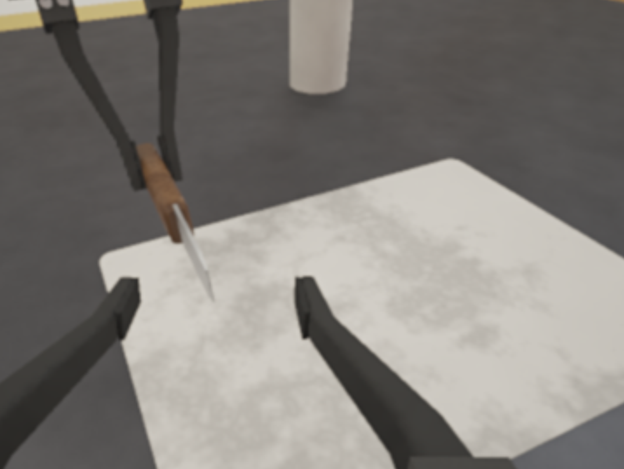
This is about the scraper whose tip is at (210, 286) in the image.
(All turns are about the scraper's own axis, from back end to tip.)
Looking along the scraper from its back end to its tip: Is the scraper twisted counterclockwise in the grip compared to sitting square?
no
